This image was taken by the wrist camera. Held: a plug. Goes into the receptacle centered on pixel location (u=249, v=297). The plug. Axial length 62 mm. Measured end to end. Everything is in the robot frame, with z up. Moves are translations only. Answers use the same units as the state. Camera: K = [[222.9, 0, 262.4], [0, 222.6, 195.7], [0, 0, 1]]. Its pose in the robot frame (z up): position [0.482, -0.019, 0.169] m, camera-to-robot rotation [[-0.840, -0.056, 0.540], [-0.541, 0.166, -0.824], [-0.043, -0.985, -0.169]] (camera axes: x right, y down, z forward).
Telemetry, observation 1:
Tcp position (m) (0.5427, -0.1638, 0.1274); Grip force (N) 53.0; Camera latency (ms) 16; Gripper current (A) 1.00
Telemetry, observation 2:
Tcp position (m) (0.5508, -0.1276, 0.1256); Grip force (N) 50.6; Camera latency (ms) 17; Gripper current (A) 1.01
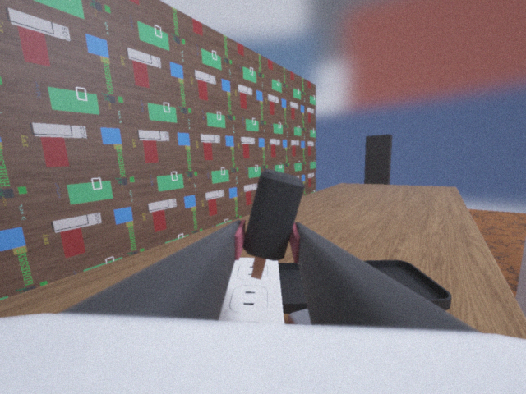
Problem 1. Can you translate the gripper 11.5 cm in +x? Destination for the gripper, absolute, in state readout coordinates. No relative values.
(0.6658, -0.1276, 0.1256)
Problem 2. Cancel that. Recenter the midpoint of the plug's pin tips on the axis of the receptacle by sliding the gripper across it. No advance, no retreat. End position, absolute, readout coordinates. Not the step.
(0.5622, -0.1368, 0.1259)
